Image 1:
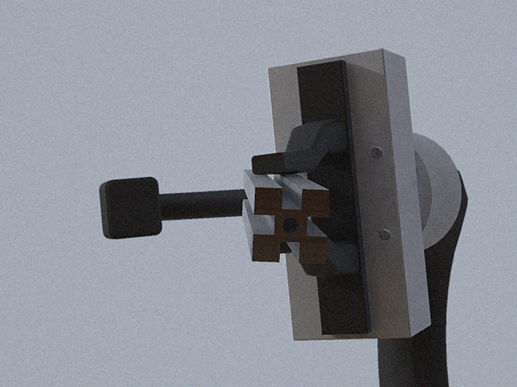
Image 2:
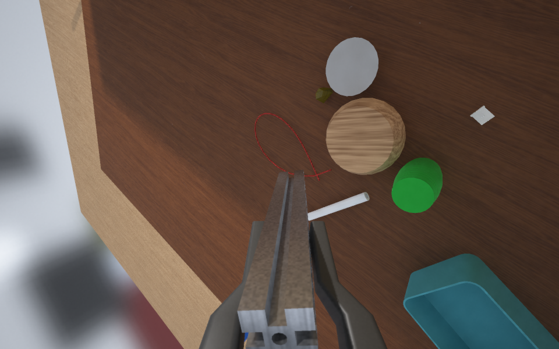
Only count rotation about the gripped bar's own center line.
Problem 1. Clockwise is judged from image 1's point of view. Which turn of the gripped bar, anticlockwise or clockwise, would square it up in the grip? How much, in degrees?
anticlockwise, 8°
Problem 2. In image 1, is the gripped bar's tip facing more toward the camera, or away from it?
toward
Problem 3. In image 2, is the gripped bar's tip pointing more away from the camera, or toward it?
away
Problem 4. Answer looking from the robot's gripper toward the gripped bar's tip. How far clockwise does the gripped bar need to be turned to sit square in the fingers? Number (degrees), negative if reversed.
8
